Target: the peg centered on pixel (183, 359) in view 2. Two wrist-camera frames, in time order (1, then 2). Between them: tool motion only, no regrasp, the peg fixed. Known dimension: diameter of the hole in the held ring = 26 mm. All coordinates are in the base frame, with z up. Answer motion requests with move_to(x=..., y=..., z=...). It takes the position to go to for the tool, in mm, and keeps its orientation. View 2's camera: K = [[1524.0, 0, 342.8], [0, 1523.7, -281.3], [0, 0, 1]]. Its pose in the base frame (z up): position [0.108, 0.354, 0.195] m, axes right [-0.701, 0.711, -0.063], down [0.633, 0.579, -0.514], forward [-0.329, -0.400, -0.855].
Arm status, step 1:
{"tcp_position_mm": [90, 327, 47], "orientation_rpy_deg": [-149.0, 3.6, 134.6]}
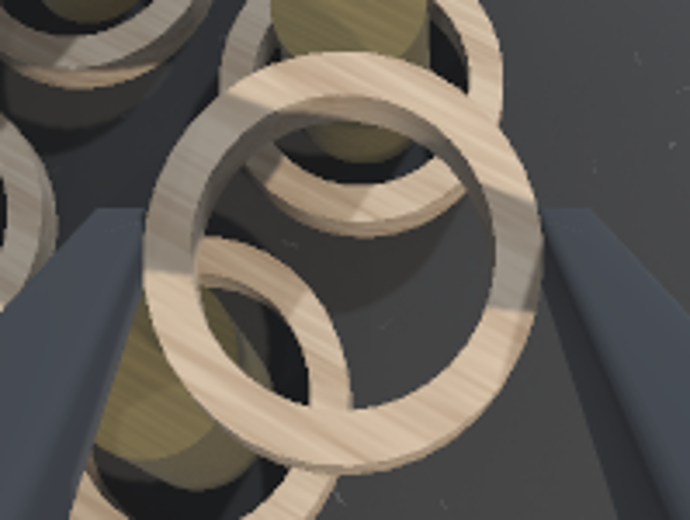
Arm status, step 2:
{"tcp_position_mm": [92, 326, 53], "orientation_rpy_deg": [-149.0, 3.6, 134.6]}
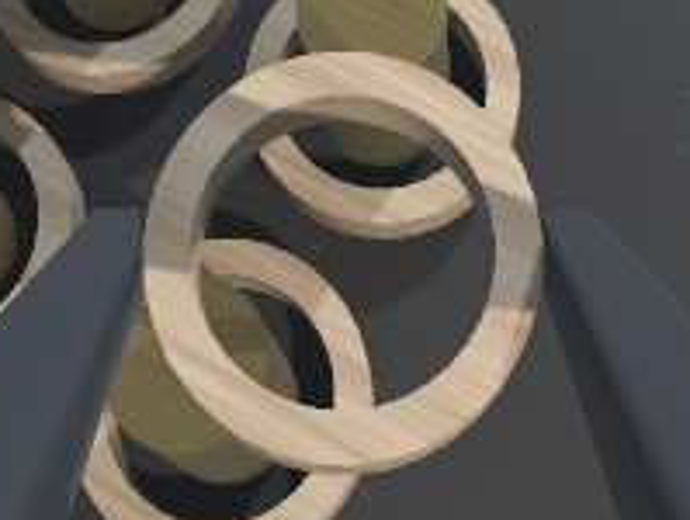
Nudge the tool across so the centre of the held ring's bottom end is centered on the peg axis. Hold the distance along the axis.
move_to(x=108, y=318, z=53)
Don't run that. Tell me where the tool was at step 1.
[90, 327, 47]
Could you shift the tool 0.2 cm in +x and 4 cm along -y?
move_to(x=94, y=286, z=53)
